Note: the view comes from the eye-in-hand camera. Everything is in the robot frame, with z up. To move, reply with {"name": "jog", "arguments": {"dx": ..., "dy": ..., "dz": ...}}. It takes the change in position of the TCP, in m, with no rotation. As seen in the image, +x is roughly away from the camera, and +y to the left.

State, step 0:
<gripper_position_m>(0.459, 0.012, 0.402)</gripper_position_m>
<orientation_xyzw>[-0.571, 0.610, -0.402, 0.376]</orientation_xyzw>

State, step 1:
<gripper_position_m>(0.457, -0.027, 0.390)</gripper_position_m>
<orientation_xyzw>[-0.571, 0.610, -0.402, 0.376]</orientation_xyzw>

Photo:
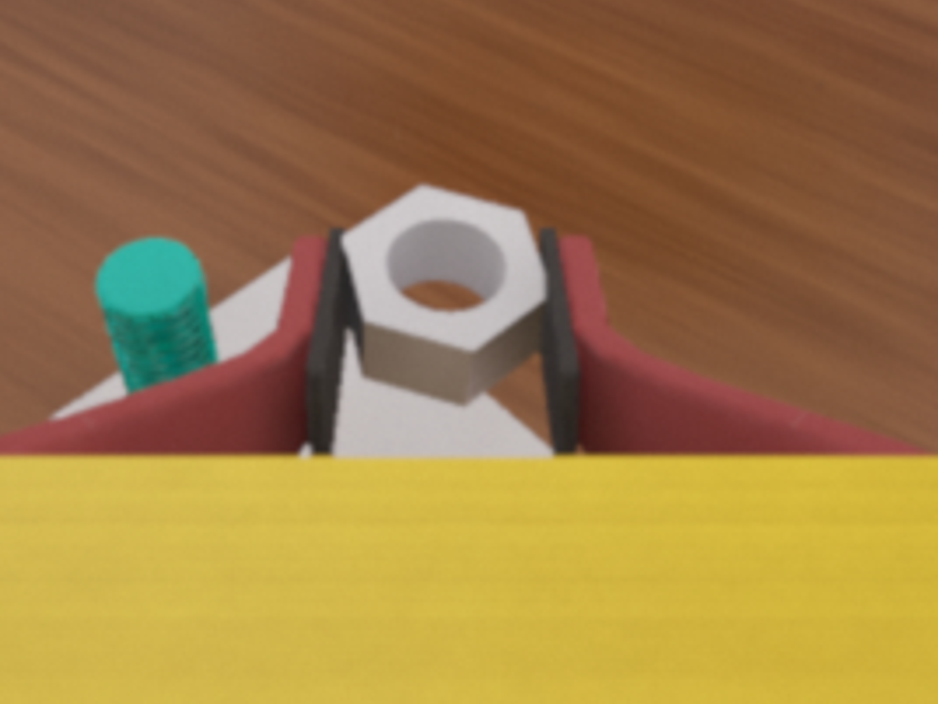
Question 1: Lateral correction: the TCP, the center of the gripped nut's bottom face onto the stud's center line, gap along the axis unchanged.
{"name": "jog", "arguments": {"dx": 0.008, "dy": 0.027, "dz": 0.000}}
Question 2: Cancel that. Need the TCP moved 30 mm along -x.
{"name": "jog", "arguments": {"dx": -0.030, "dy": 0.000, "dz": 0.000}}
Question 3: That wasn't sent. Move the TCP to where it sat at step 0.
{"name": "jog", "arguments": {"dx": 0.002, "dy": 0.039, "dz": 0.012}}
